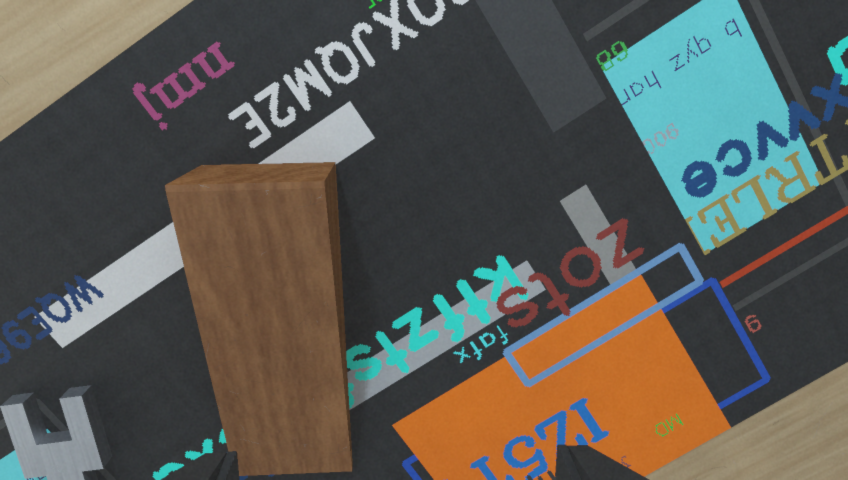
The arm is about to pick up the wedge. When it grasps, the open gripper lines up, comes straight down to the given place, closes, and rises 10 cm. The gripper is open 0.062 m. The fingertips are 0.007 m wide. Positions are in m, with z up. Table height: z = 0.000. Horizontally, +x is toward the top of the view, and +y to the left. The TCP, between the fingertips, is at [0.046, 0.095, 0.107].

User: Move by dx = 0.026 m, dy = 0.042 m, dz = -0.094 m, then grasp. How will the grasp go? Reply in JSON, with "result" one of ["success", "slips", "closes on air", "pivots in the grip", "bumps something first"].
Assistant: {"result": "success"}

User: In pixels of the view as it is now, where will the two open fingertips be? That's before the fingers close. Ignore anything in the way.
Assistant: [168, 220] and [361, 219]

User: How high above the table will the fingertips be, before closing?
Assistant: 0.013 m

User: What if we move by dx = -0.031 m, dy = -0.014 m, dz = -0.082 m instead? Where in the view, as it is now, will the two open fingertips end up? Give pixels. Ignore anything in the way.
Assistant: [346, 394] and [531, 391]

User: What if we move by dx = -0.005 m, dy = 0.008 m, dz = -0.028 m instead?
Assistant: [233, 412] and [492, 408]

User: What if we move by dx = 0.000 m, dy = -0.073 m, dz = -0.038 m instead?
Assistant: [562, 368] and [798, 364]
